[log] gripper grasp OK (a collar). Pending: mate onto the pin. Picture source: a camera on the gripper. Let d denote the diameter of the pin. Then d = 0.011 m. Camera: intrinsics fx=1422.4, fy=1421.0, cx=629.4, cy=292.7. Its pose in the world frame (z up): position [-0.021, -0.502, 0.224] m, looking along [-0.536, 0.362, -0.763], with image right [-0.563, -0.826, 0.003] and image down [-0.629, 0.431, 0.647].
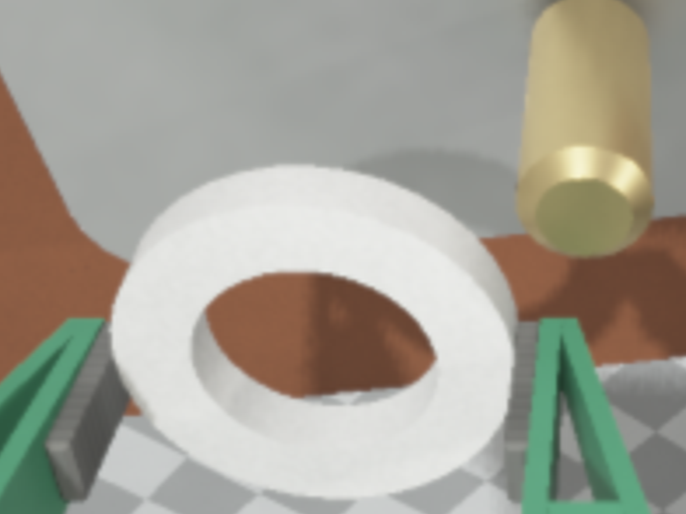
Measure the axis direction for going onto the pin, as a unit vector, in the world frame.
[0.00, 0.00, -1.00]
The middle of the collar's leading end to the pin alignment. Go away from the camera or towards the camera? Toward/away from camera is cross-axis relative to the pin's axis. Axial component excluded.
towards
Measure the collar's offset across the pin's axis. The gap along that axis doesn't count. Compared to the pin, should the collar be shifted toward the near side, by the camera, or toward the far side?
Toward the near side, 13.5 mm.
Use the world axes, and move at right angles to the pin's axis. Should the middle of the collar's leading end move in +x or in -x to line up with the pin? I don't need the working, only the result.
-x
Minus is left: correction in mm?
19.1 mm
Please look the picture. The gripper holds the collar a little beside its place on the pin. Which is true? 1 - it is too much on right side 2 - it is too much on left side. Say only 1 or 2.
2
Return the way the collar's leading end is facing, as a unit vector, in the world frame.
[0.00, 0.00, -1.00]
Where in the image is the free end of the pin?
(584, 216)
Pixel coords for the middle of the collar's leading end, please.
(325, 321)
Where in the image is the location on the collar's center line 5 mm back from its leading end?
(315, 363)
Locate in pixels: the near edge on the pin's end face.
(592, 178)
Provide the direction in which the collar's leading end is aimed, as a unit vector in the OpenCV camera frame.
[0.00, -0.65, 0.76]
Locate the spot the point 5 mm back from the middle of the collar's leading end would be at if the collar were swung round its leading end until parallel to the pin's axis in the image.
(315, 363)
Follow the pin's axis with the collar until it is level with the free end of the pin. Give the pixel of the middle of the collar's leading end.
(328, 310)
